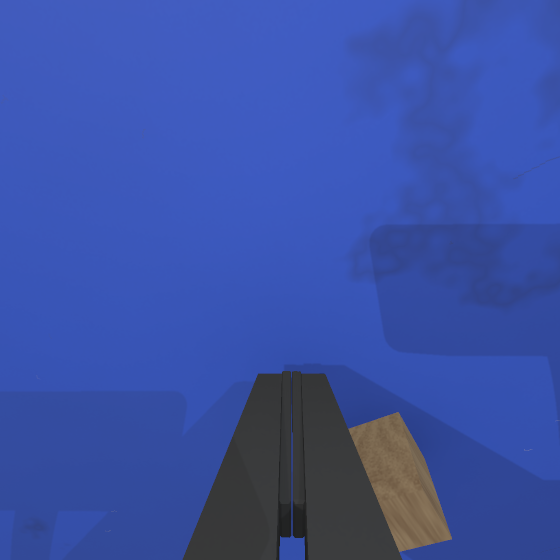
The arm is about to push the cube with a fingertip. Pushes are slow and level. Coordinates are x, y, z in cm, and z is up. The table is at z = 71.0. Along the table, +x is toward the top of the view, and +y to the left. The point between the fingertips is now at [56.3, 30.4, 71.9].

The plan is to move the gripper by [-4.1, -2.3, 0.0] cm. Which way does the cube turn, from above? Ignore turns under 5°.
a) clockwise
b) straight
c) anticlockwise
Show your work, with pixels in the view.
The push goes from [291, 387] to [364, 486].
In the view, it goes mostly down.
The center of mass is at [383, 484]. Projected to the push's height, it's at [381, 474].
The push's line passes left of the center of mass.
Pushing down, left of the center of mass, turns it counterclockwise.
Answer: c
